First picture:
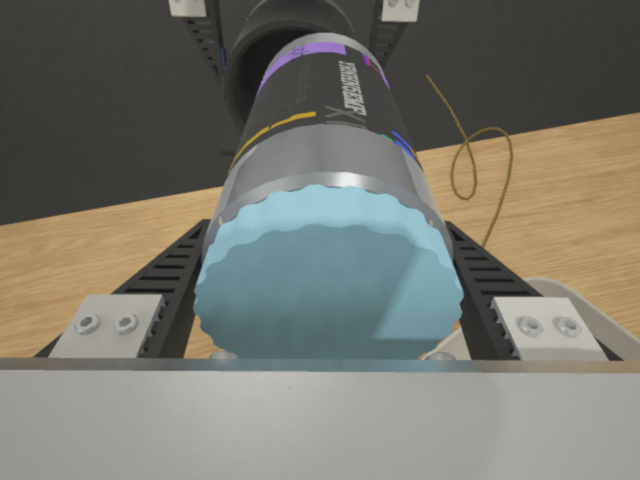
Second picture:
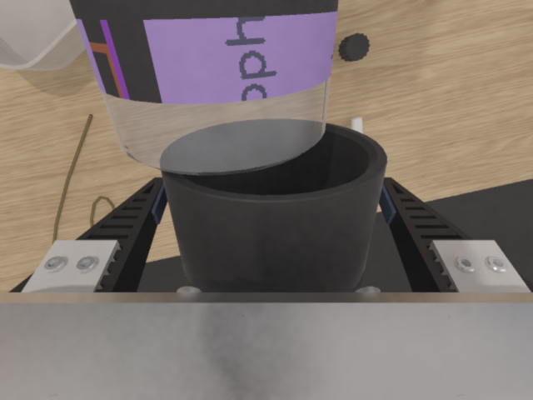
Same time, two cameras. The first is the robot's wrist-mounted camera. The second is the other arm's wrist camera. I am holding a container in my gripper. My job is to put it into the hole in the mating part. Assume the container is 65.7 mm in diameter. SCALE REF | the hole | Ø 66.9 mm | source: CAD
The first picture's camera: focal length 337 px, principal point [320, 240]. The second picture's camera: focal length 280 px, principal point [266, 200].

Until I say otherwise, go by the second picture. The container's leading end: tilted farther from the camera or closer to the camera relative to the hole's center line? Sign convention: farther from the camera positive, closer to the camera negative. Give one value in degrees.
+5

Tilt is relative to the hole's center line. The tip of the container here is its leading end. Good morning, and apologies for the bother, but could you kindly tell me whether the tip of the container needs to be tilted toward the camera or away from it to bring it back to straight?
Toward

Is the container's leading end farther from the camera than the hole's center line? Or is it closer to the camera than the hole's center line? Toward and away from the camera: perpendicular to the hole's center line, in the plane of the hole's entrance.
Closer

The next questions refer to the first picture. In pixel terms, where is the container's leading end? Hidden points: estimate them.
[324, 103]

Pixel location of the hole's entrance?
[295, 100]

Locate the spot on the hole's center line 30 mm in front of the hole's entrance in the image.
[291, 130]

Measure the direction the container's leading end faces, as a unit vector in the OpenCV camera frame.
[0.00, -0.69, 0.73]

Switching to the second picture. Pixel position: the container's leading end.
[225, 129]

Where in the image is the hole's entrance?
[272, 146]

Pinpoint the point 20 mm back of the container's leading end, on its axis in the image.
[218, 64]

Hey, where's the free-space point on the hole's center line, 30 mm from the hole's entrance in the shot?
[271, 50]

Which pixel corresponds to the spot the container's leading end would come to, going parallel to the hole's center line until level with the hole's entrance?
[227, 149]

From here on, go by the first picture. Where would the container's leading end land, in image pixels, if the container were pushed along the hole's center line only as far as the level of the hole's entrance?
[323, 97]
